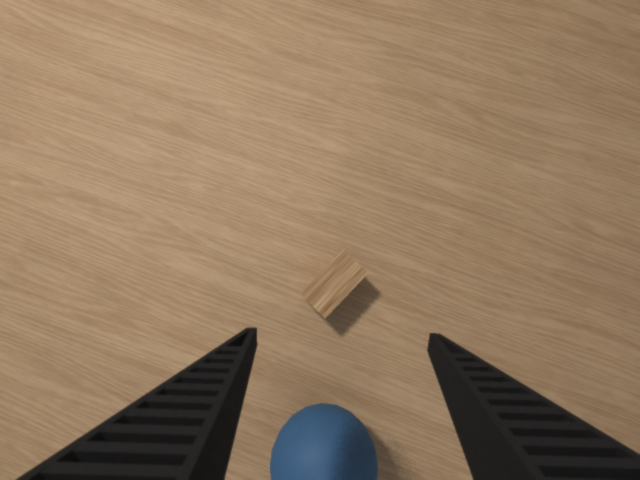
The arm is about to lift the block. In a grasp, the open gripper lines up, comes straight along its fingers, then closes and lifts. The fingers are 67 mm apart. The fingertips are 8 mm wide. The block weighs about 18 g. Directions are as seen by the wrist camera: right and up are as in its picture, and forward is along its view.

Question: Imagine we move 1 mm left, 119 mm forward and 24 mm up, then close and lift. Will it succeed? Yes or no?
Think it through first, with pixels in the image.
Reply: Open fingertips: (286, 258) and (375, 261)
Their height above the table: 23 mm
Way in: clear.
The fingers overlap it by 4 mm from their tips.
They meet a corner or a slope.
That's too steep for friction to hold.
Answer: No

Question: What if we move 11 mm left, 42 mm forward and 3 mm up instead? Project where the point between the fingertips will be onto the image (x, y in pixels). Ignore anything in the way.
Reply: (315, 309)

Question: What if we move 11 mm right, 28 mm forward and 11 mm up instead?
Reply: (361, 299)

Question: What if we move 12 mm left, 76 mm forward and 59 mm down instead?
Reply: (314, 397)

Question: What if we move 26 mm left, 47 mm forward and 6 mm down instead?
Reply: (288, 324)
